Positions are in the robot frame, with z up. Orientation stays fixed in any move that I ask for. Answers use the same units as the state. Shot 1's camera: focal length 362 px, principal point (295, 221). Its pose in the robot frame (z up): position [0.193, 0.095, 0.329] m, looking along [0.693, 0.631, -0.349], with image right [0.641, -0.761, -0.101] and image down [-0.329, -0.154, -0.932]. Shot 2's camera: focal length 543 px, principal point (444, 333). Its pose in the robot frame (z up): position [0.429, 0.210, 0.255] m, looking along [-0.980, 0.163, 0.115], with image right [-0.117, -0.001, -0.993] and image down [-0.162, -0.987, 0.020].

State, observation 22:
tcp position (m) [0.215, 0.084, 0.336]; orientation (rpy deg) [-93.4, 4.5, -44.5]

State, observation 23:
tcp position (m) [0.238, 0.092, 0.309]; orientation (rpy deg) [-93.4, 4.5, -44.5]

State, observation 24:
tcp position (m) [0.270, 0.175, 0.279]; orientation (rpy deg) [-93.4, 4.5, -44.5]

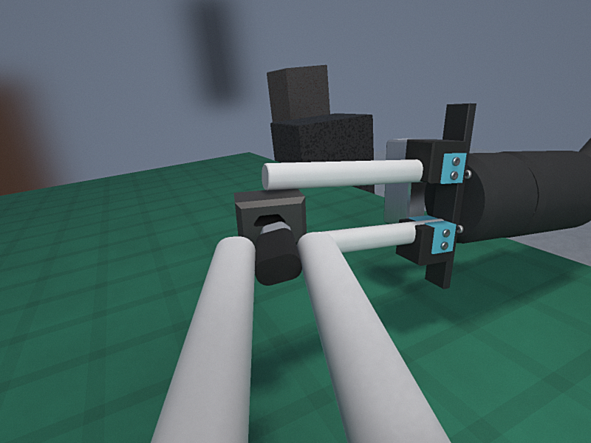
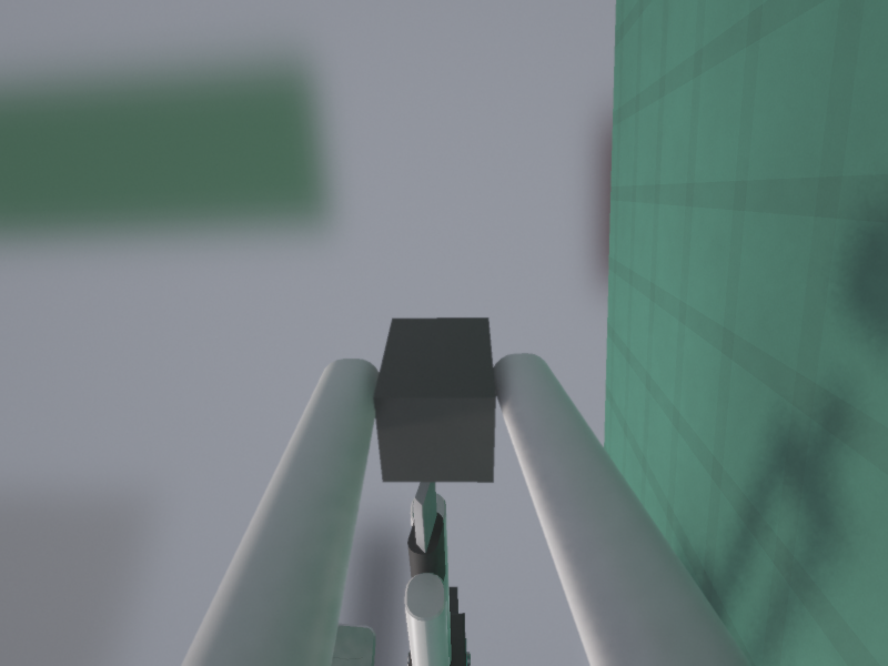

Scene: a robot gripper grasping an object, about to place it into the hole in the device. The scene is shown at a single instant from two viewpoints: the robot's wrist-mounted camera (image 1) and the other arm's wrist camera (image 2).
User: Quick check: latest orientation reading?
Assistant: [-93.4, 4.5, -44.5]

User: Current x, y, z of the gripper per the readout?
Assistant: [0.270, 0.175, 0.279]

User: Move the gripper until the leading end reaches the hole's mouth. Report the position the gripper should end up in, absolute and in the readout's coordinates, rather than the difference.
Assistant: [0.281, 0.188, 0.276]

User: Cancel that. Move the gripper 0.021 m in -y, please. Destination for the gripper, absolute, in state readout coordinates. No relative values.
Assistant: [0.270, 0.154, 0.279]
